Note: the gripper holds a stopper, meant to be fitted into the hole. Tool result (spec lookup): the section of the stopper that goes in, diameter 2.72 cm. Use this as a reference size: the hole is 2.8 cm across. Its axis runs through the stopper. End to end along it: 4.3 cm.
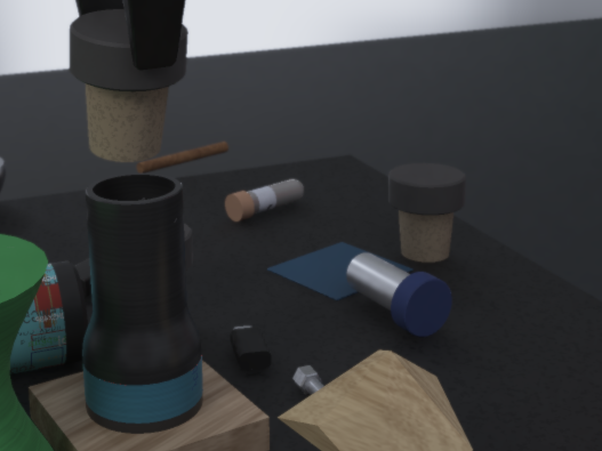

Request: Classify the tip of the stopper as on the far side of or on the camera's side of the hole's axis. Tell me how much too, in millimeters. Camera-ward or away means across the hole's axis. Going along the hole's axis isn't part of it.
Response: 1.5 mm to the far side

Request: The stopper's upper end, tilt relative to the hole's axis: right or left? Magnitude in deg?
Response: 4° right

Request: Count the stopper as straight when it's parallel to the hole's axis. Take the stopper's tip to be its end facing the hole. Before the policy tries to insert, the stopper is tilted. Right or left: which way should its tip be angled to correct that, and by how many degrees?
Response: Right, 4 degrees

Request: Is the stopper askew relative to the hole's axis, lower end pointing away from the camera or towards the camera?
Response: Away

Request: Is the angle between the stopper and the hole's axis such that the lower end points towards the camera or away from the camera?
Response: Away
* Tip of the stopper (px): (125, 146)
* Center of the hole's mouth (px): (134, 187)
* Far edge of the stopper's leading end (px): (124, 132)
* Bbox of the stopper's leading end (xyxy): [89, 132, 160, 162]
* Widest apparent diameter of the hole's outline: 83 px
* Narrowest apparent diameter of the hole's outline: 26 px
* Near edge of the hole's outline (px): (134, 200)
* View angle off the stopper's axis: 65°
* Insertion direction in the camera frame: [0.03, 0.97, 0.24]
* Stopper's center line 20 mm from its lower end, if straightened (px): (122, 88)
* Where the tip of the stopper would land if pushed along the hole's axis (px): (127, 186)
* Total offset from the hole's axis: 2.8 mm
